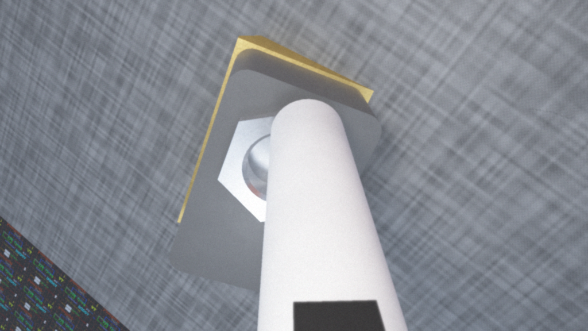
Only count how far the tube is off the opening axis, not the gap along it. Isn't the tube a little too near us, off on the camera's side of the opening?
Yes
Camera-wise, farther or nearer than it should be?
Nearer
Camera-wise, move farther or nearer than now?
Farther
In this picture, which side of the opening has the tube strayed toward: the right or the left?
It has strayed toward the right.
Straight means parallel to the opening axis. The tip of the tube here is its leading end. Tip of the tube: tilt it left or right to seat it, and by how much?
Left by 1.6°
